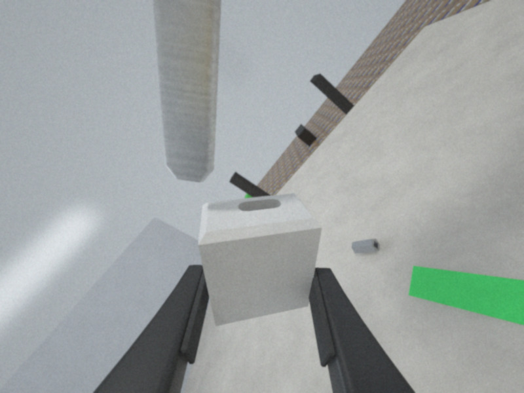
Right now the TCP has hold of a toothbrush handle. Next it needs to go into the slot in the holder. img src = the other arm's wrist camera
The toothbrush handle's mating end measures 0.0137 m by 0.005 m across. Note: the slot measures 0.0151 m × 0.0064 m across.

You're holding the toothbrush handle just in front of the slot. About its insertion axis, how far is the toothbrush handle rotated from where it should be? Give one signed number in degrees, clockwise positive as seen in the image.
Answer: +12°
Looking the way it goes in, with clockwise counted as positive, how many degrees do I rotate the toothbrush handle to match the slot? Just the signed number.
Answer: -12
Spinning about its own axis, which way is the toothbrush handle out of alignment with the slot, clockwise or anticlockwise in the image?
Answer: It's out clockwise.
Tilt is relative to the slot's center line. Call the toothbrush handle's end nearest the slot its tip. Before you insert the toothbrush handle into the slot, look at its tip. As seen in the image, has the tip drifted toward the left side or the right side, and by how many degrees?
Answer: The left side, 9 degrees
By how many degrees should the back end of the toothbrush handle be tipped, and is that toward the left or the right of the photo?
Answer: 9°, toward the left.
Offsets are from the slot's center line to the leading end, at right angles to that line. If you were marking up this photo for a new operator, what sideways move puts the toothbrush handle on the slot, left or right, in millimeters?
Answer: Right, 21.0 mm
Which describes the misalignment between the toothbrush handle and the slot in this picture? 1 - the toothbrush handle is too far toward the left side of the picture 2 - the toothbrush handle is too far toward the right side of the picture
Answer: 1
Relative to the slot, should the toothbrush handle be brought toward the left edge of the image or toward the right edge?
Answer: It should be brought toward the right edge.
